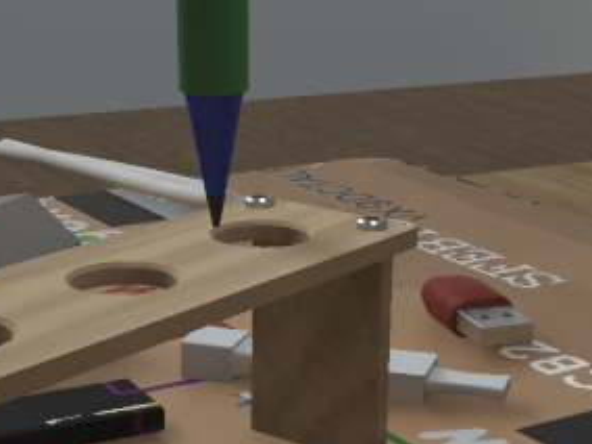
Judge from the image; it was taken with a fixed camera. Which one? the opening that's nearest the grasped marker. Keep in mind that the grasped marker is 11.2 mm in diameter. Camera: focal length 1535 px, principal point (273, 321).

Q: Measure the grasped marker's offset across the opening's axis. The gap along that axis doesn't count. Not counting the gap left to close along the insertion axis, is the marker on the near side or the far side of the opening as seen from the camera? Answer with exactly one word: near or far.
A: far

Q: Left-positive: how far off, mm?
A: 7.4 mm

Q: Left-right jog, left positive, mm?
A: -7.4 mm
